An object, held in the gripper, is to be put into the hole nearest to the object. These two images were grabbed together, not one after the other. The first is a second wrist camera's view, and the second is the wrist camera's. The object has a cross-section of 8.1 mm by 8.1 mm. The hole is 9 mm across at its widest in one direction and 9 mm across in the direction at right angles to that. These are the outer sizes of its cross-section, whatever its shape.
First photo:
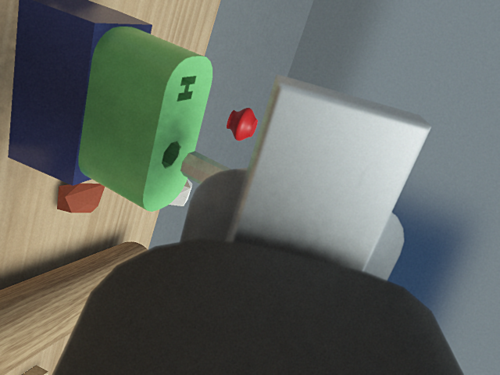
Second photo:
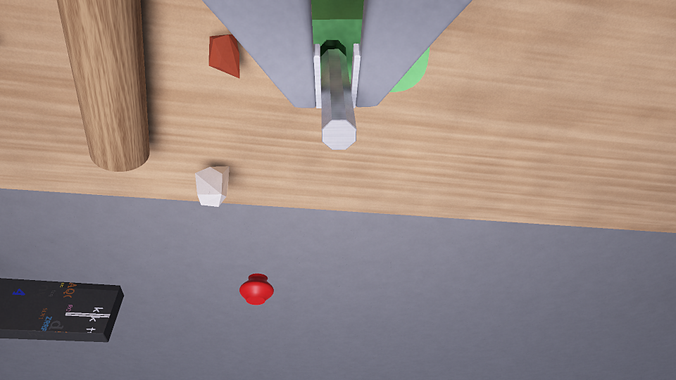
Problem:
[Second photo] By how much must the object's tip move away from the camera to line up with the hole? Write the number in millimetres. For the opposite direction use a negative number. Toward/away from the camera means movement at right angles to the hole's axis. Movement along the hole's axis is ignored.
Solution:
0.1

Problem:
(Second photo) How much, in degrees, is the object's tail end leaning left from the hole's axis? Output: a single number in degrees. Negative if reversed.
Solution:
0
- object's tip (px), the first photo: (188, 163)
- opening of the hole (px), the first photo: (171, 154)
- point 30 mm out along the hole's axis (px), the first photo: (248, 194)
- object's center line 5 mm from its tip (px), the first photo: (201, 169)
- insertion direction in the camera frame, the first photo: [-0.84, -0.42, 0.33]
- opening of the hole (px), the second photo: (332, 53)
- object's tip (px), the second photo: (333, 61)
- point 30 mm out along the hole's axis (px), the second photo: (335, 92)
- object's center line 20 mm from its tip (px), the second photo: (335, 87)
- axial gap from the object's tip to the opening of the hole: 7.0 mm
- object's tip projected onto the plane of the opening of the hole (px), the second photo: (332, 53)
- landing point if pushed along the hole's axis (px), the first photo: (171, 154)

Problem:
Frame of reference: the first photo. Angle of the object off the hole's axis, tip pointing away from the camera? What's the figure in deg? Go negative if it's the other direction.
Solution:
0
